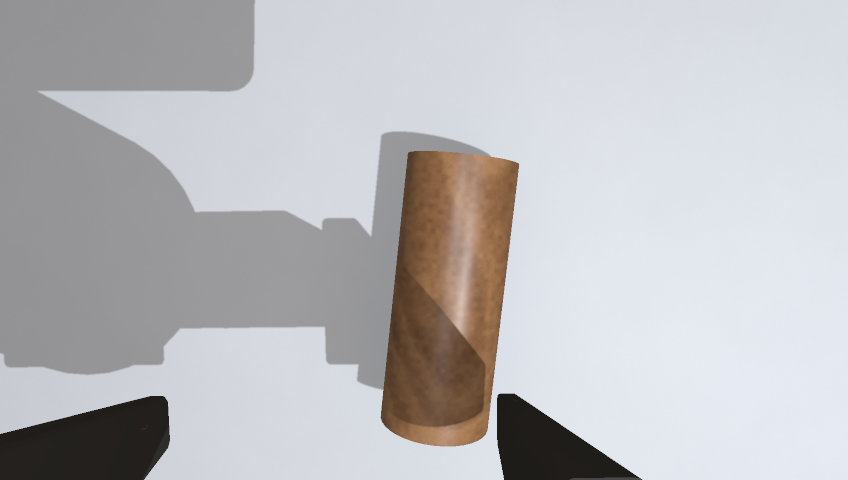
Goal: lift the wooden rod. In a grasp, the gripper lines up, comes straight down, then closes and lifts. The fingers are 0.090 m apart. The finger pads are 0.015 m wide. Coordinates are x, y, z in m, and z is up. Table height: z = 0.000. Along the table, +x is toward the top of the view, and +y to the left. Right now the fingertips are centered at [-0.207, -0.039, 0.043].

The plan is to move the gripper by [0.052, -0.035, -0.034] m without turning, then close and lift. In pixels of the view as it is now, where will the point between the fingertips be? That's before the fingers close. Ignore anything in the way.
[456, 226]

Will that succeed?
Yes

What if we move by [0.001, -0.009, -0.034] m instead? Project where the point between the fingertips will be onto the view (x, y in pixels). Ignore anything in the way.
[377, 375]

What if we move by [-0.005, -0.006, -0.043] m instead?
[373, 381]
